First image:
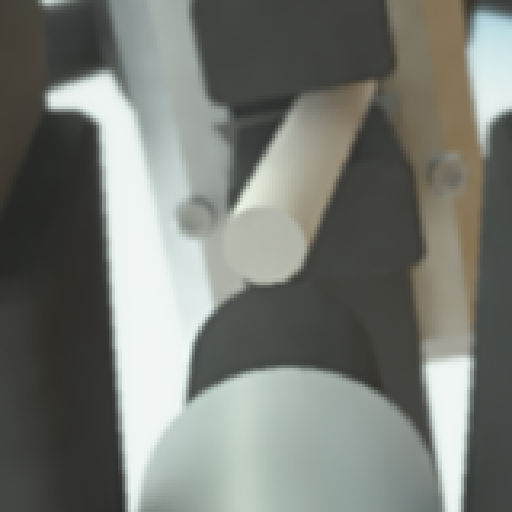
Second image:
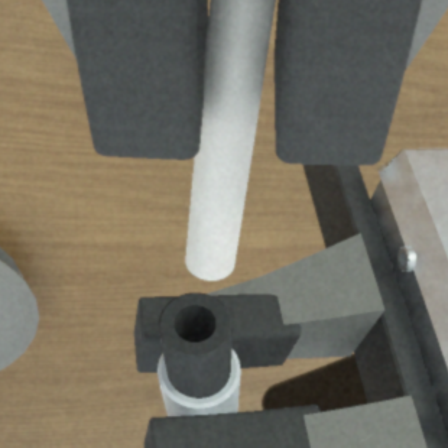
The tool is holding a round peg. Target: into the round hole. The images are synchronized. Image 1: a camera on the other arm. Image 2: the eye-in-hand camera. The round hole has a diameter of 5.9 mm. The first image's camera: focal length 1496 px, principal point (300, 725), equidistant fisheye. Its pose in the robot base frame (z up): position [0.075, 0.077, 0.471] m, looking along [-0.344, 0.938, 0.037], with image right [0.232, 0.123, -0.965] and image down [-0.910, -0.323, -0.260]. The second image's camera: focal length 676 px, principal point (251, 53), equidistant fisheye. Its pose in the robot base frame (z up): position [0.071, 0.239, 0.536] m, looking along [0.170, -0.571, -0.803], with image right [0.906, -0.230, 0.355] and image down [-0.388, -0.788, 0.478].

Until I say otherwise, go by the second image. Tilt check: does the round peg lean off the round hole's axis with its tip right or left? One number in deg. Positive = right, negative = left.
-6
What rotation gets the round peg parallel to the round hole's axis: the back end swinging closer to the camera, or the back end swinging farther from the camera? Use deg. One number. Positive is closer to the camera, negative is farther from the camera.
11
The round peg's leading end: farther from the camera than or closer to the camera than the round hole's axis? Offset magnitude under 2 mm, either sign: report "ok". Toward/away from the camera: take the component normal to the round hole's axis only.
ok
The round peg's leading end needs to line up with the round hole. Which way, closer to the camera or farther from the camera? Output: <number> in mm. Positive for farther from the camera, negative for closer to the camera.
1
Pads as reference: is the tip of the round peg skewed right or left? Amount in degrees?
5° left
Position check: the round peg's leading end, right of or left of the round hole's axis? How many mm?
2 mm right
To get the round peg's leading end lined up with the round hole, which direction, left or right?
Left
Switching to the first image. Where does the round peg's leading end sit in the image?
(263, 245)
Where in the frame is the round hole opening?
(281, 369)
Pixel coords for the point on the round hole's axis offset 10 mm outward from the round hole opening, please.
(279, 315)
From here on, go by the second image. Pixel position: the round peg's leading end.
(210, 261)
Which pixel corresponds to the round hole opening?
(195, 323)
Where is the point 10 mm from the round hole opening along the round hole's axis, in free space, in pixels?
(192, 291)
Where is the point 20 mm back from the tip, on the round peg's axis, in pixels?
(226, 126)
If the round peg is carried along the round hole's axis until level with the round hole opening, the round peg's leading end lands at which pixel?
(211, 327)
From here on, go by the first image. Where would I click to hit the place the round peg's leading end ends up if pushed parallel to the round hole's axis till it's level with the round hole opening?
(265, 331)
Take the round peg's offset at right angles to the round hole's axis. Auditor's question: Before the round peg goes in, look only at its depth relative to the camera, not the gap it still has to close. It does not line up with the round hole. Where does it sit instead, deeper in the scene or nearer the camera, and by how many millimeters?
Nearer the camera, 2 mm
